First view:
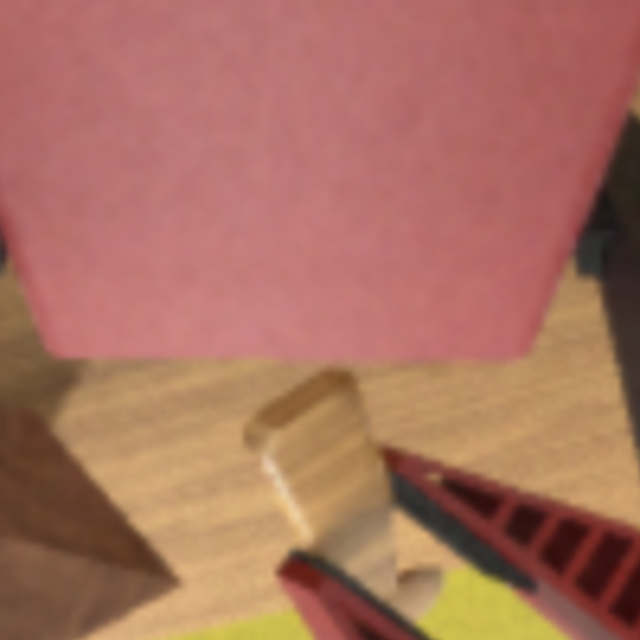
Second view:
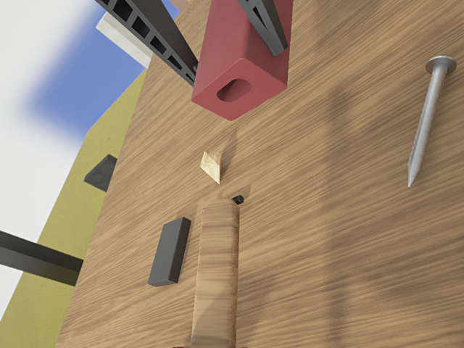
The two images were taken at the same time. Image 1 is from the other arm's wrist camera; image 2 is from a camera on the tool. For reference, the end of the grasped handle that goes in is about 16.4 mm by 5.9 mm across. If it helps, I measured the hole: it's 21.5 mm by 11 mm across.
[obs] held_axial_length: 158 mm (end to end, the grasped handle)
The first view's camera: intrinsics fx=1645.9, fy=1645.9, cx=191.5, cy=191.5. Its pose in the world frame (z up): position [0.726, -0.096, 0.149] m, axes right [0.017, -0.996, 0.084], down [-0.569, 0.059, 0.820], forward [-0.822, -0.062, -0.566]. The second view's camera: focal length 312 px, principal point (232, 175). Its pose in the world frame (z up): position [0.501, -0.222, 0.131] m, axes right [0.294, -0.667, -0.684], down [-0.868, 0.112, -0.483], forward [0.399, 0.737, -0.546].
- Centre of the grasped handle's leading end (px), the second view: (221, 200)
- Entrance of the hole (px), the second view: (233, 91)
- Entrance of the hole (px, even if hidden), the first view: (301, 244)
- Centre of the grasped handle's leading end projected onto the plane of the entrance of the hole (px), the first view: (299, 222)
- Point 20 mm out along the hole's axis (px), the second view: (228, 126)
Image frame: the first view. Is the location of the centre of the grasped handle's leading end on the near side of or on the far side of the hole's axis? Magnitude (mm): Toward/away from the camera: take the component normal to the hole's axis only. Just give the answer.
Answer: 2.2 mm to the far side
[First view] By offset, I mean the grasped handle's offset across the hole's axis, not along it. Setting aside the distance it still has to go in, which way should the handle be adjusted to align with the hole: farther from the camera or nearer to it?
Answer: Nearer
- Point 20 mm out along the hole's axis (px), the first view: (299, 319)
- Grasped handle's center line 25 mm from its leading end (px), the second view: (218, 260)
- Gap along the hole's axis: 55.3 mm
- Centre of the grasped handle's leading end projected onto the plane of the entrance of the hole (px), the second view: (237, 93)
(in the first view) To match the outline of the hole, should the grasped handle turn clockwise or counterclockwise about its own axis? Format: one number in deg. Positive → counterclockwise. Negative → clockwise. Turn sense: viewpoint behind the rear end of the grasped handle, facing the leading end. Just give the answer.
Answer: 32
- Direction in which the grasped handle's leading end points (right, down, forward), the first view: [-0.19, -0.42, -0.89]
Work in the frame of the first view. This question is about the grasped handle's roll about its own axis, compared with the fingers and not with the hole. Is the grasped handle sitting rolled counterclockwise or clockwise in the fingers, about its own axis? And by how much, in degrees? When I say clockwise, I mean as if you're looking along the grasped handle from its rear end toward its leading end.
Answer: 23° counterclockwise
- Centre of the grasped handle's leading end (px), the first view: (296, 402)
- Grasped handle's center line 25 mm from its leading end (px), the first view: (320, 457)
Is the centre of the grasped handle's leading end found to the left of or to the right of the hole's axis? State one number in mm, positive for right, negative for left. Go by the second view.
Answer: 1.8
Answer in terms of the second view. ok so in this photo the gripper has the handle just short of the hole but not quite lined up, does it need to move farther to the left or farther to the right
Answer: farther to the left
